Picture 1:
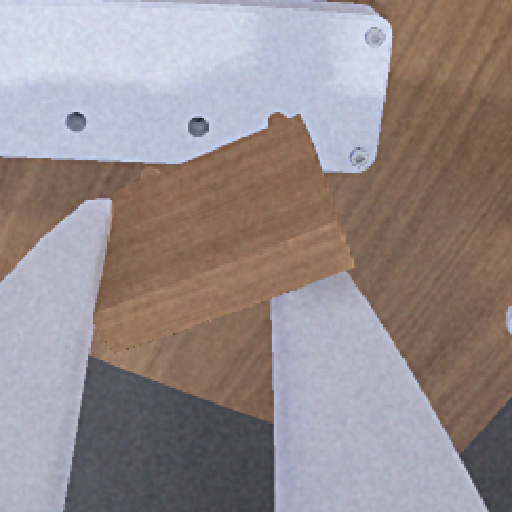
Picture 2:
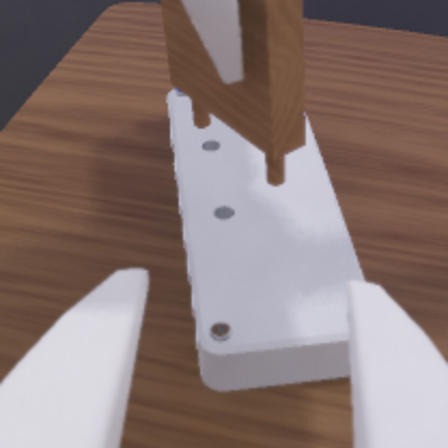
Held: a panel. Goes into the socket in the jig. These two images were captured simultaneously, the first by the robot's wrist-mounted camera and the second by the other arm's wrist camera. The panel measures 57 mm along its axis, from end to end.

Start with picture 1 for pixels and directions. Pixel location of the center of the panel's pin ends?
(213, 147)

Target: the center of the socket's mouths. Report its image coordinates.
(136, 124)

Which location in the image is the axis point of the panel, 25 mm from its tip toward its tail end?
(215, 199)

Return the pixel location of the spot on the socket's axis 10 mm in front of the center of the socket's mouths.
(133, 138)

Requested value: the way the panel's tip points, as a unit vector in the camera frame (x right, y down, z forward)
[0.07, -0.45, 0.89]

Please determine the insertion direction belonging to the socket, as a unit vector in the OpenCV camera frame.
[0.07, -0.42, 0.91]

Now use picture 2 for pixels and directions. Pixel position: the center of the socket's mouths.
(217, 177)

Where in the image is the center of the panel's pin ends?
(237, 151)

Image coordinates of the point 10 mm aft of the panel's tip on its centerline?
(234, 120)

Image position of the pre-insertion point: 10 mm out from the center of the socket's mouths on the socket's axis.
(216, 150)

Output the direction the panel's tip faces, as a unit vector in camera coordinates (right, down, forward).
[0.10, 0.73, 0.67]

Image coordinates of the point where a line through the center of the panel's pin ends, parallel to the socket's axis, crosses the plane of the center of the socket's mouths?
(239, 219)

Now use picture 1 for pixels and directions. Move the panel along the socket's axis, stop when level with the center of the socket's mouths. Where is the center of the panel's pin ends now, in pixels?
(210, 114)

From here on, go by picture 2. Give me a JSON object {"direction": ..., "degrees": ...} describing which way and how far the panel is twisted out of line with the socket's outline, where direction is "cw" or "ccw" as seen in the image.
{"direction": "ccw", "degrees": 28}

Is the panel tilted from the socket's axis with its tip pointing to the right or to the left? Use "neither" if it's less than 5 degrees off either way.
neither

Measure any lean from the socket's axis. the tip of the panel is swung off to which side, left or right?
right

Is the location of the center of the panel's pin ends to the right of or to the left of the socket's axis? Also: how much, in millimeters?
6 mm right

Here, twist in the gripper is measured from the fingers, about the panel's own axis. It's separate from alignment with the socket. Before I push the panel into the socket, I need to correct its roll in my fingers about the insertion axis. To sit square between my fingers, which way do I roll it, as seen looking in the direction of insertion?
Clockwise

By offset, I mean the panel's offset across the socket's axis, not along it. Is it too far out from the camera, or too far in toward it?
Too far in toward the camera, 19 mm.

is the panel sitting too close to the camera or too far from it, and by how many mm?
too close to the camera, 19 mm
